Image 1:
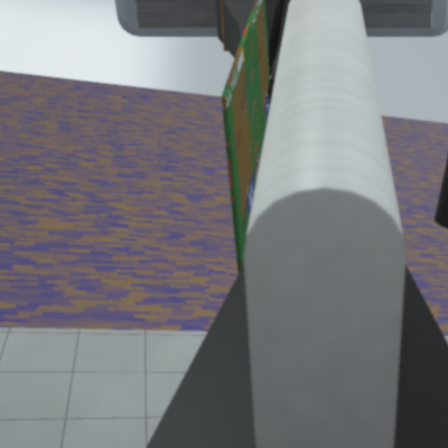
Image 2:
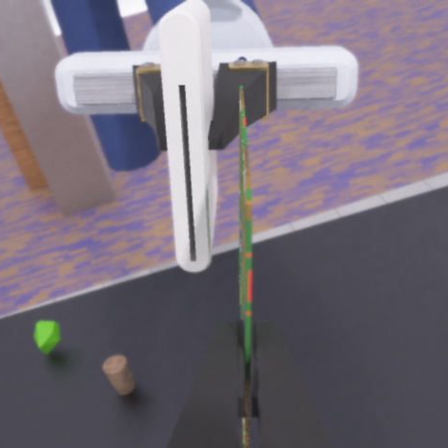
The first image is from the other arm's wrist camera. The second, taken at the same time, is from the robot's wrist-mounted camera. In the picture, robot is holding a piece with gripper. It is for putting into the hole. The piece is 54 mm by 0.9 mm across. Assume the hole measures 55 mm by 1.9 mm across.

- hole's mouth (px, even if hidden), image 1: (325, 241)
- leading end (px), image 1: (237, 238)
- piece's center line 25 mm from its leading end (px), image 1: (249, 173)
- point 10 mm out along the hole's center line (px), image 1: (325, 211)
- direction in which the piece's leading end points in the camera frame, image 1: [0.01, 0.43, -0.90]
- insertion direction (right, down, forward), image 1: [0.00, 0.44, -0.90]
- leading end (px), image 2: (240, 178)
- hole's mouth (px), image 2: (188, 179)
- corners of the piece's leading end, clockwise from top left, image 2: (239, 90), (242, 90), (242, 254), (239, 254)
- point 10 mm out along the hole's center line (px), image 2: (185, 190)
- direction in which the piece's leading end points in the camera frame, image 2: [-0.01, -0.46, 0.89]
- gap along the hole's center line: 0.6 mm
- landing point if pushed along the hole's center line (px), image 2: (240, 177)
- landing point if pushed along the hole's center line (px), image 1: (236, 240)
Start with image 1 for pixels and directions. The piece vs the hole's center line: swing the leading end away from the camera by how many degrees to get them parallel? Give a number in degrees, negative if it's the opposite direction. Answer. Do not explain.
1
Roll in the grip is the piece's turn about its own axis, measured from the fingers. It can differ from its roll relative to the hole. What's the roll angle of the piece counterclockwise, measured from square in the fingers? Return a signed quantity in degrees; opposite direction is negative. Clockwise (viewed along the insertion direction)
-1
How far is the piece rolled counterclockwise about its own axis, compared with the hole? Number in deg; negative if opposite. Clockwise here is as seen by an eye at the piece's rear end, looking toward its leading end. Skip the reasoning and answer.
-1
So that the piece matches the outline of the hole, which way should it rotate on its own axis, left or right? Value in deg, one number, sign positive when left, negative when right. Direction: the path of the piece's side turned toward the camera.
-1
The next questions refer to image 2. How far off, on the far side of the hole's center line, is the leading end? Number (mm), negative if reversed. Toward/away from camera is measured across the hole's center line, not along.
-2.5
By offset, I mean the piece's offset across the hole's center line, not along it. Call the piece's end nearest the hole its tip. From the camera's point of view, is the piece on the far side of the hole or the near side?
The near side
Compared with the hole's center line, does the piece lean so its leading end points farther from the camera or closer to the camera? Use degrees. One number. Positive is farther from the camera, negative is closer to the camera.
-1
